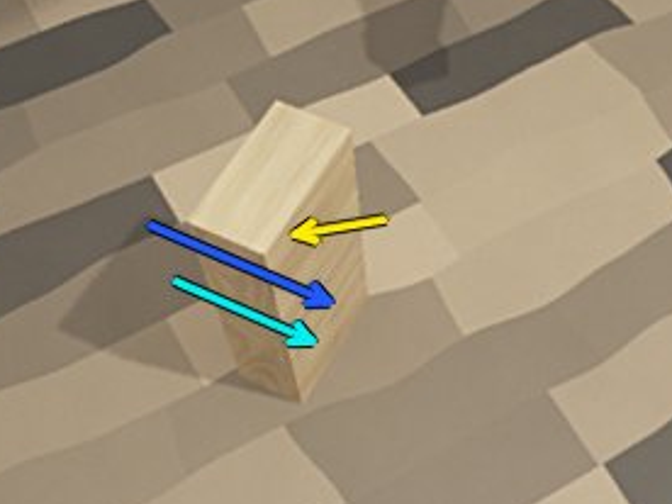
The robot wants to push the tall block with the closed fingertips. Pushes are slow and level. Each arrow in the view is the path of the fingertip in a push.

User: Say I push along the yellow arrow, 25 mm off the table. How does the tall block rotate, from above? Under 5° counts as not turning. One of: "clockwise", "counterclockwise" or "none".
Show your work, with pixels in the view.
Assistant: The push goes from [383, 219] to [295, 234].
In the view, it goes mostly left.
The center of mass is at [290, 265]. Projected to the push's height, it's at [297, 295].
The push's line passes above the center of mass.
Pushing left, above the center of mass, turns it counterclockwise.
Answer: counterclockwise
